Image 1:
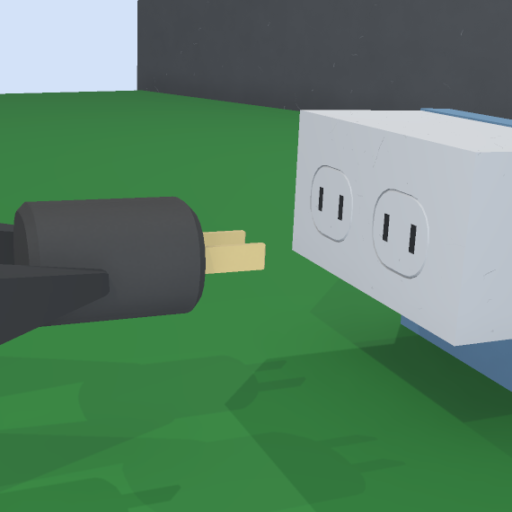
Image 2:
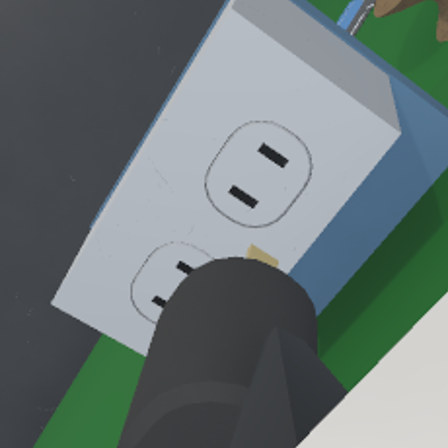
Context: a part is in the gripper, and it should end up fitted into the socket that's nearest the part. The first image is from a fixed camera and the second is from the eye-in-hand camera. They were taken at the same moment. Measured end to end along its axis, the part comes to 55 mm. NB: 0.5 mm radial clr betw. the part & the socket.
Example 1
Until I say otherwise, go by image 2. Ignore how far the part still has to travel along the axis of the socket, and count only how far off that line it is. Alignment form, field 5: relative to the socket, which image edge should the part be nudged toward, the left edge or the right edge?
Left edge
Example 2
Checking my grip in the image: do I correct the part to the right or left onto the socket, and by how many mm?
Left, 1.0 mm
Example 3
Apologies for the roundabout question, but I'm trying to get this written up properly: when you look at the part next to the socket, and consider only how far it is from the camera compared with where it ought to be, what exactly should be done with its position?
Move it closer to the camera
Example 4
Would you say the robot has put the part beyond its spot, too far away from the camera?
Yes
